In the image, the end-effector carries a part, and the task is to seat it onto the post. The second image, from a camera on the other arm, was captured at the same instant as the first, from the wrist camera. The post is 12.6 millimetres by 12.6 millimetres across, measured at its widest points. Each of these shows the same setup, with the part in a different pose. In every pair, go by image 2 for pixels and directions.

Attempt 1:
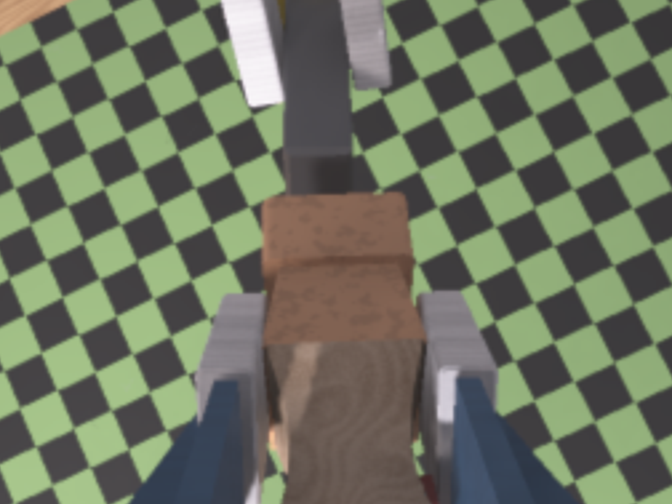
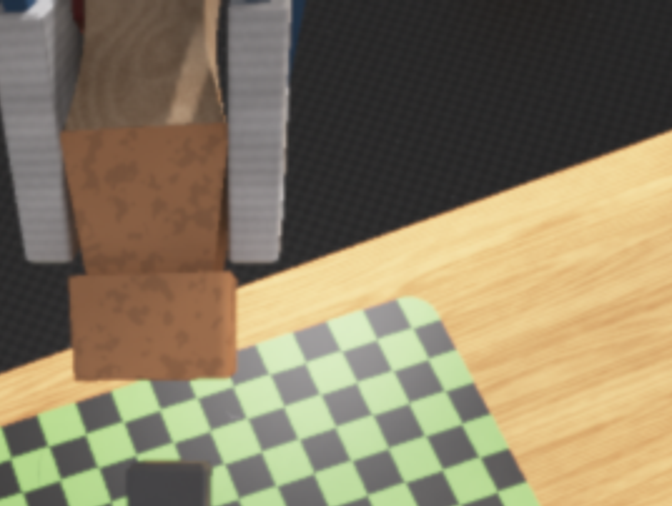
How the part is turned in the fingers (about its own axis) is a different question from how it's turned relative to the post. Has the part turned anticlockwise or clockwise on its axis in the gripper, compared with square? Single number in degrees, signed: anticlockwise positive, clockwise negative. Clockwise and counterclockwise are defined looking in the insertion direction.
0
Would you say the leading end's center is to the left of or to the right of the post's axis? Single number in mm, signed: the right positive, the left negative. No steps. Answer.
-2.1
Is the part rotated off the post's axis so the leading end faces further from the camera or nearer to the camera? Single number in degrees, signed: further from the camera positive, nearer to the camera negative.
5
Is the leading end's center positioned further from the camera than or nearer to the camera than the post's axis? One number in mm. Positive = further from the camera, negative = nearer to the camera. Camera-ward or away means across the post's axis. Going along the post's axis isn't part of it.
3.9
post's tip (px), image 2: [171, 461]
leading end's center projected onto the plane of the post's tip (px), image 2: [158, 460]
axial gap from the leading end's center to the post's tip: 13.3 mm

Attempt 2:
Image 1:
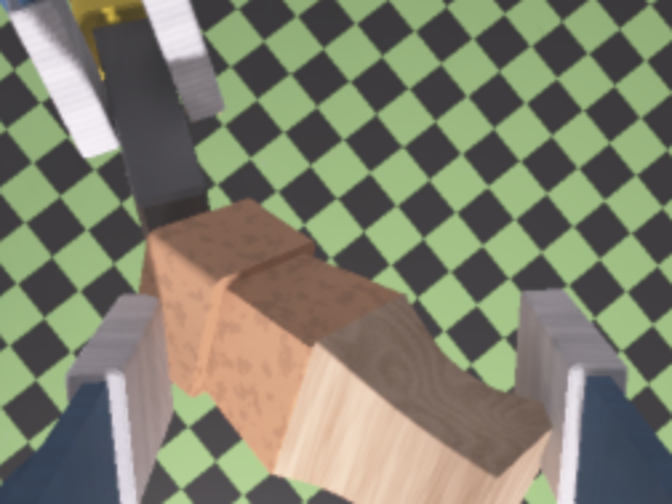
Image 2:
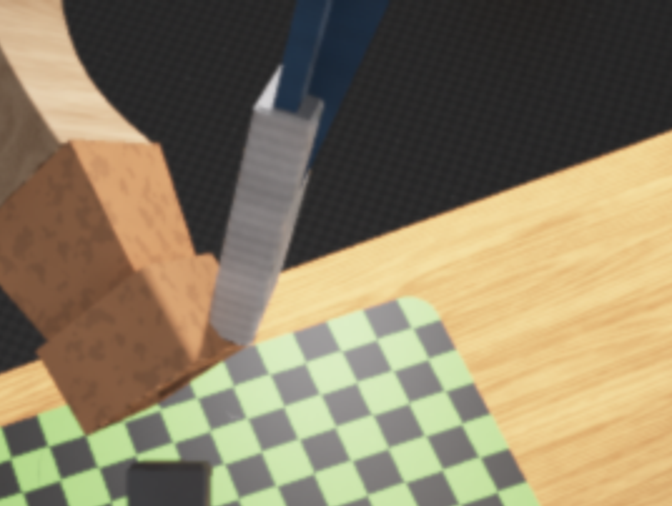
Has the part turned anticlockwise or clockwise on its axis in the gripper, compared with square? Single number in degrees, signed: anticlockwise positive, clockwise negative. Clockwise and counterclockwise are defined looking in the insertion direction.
-23
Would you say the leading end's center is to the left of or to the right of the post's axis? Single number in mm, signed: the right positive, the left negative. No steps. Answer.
0.0
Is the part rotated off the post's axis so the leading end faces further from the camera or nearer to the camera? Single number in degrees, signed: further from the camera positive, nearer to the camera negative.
-3
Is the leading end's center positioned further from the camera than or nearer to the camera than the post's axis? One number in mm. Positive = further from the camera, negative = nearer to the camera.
0.2
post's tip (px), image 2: [171, 461]
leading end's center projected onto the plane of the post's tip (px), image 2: [171, 461]
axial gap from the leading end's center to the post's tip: 11.6 mm

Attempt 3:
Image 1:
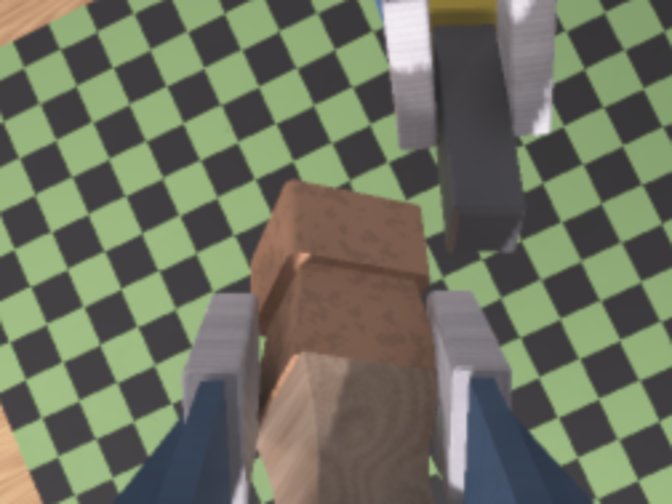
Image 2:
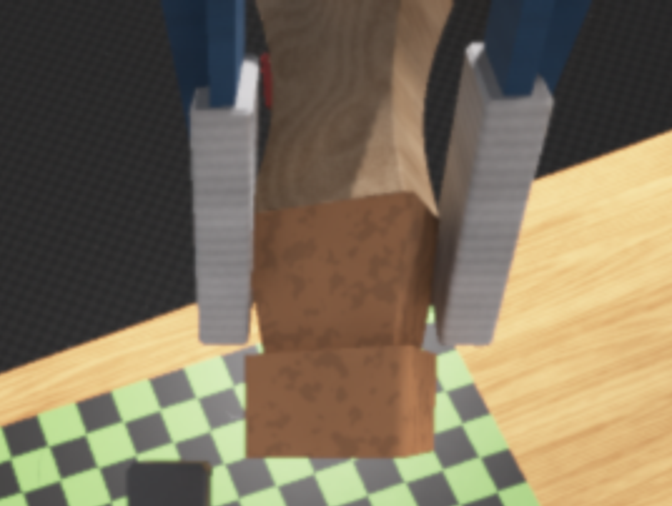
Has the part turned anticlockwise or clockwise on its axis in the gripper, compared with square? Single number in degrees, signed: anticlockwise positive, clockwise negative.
-19
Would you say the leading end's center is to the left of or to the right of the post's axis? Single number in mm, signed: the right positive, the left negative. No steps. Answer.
26.7
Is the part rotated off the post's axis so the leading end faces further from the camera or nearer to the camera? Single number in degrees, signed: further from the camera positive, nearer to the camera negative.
0
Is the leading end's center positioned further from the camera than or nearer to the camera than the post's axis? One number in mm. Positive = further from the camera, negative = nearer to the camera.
-2.7
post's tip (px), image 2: [171, 461]
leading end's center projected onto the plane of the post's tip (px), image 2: [341, 465]
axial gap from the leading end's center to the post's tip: 1.6 mm
